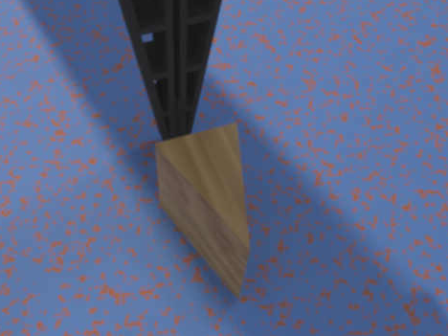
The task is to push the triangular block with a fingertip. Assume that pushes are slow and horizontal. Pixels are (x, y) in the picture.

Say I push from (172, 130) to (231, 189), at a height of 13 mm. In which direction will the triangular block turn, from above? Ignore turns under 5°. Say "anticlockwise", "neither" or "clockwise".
clockwise
